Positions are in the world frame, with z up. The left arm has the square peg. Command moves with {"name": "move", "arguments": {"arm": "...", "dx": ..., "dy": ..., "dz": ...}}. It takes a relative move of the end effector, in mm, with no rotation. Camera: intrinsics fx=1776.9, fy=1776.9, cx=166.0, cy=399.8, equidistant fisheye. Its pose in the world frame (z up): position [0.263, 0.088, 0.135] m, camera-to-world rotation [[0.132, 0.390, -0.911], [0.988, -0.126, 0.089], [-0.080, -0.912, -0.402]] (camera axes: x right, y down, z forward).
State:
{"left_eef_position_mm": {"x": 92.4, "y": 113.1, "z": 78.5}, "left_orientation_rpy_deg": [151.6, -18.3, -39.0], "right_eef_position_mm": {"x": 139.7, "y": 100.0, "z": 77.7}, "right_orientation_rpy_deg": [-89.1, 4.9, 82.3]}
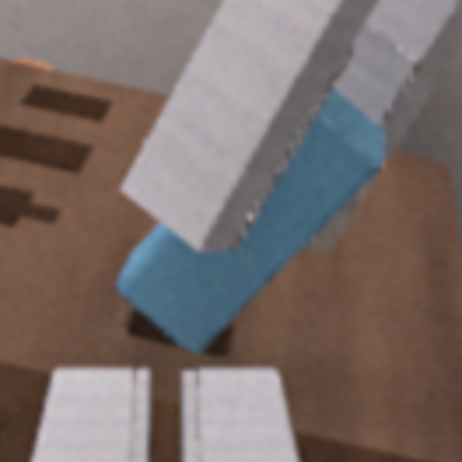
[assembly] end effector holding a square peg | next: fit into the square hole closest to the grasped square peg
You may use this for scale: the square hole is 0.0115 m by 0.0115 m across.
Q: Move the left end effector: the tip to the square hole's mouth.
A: {"name": "move", "arguments": {"arm": "left", "dx": -6.6, "dy": 2.5, "dz": -5.2}}
